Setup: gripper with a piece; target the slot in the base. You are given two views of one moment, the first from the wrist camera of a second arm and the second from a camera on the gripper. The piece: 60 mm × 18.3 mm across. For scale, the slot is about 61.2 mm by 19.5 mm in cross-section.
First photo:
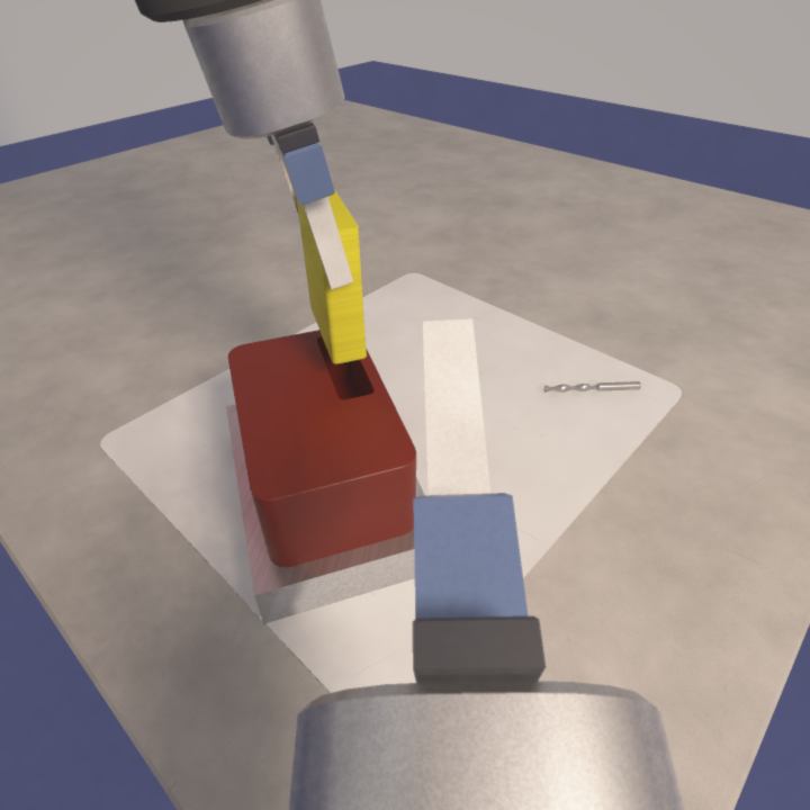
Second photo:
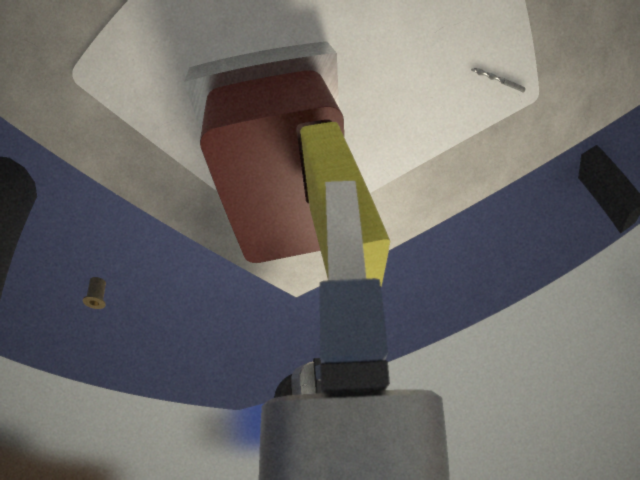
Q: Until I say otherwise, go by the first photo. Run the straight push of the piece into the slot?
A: No. Move the piece 2 mm to the right and 9 mm toward the viewer. Then push it straight in.
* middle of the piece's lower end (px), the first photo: (337,330)
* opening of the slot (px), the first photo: (343,363)
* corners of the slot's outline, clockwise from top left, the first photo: (315,337), (347,331), (375,393), (339,401)
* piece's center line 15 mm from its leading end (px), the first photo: (334,307)
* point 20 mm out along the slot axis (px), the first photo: (340,334)
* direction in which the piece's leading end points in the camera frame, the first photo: [0.01, 0.76, 0.65]
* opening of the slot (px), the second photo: (317,165)
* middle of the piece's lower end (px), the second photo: (322,171)
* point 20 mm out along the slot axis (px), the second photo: (325,188)
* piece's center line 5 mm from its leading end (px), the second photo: (324,177)
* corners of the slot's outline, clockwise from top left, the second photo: (295,124), (332,118), (335,198), (306,204)
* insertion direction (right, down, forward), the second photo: [-0.19, -0.78, 0.60]
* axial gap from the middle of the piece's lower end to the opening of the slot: 17 mm
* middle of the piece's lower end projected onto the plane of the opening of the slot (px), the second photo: (316,153)
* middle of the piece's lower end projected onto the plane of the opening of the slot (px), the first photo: (339,354)
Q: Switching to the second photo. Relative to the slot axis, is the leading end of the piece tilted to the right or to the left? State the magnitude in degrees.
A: 0.1 deg right
